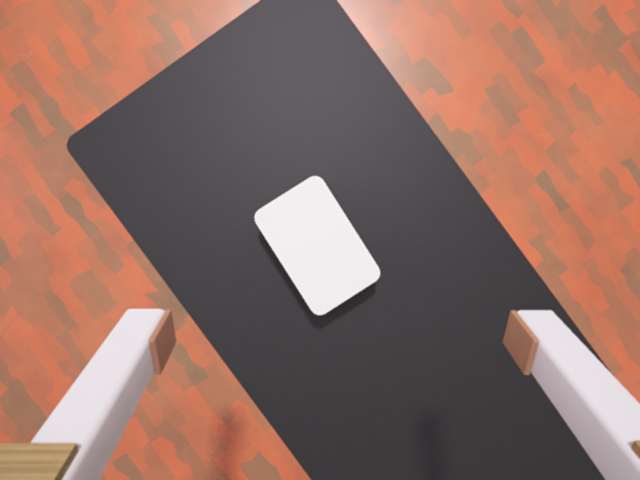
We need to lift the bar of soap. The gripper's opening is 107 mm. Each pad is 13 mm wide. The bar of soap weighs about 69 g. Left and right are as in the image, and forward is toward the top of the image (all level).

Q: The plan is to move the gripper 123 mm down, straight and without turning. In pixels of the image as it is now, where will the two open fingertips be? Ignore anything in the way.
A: [240, 286] and [412, 286]

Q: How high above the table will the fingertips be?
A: 23 mm

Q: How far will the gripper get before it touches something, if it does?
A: All the way

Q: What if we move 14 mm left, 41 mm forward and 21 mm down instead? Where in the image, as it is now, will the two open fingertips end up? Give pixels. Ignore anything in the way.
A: [156, 204] and [443, 207]

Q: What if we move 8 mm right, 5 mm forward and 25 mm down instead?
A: [218, 300] and [496, 301]
